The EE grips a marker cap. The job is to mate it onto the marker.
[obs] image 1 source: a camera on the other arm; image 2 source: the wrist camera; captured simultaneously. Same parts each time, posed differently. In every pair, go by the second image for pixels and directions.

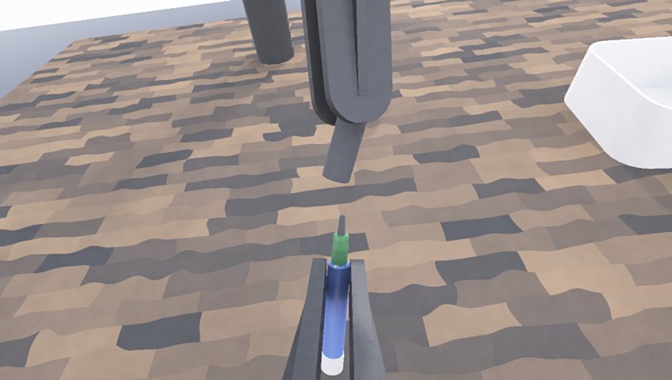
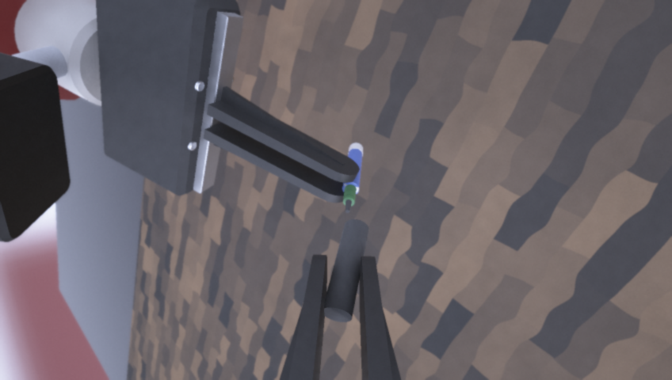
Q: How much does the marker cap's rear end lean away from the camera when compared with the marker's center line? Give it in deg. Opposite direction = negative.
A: 11
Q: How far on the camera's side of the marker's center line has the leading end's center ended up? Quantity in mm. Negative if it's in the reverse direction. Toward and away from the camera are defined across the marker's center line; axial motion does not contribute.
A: 2.1
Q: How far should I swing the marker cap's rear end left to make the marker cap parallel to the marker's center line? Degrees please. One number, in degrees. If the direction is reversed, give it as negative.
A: -6
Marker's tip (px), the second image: [347, 211]

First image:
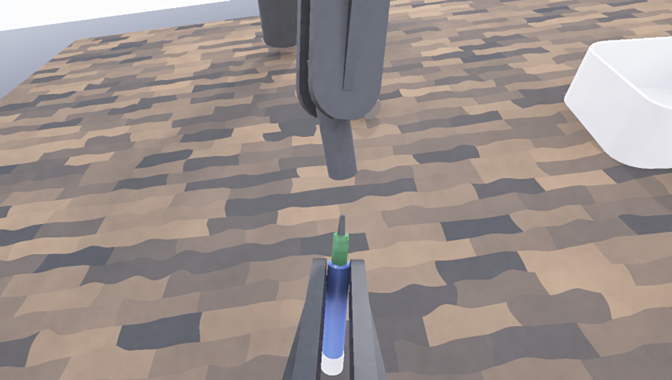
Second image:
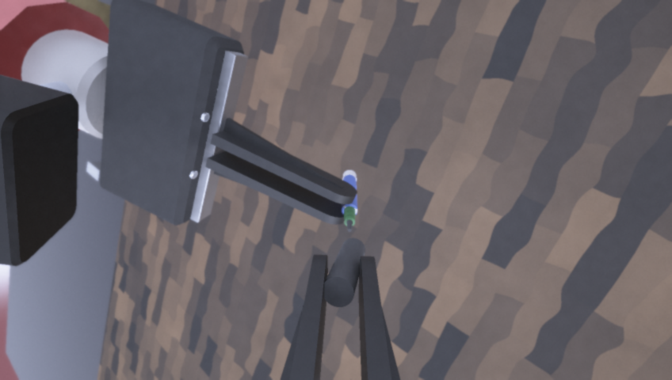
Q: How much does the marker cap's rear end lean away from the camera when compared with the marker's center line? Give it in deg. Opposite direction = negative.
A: -17
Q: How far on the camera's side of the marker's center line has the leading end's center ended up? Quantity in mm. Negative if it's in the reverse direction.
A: 0.1
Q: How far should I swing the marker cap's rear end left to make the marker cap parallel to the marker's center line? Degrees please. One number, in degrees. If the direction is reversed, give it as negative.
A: -8
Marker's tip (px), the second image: [349, 230]
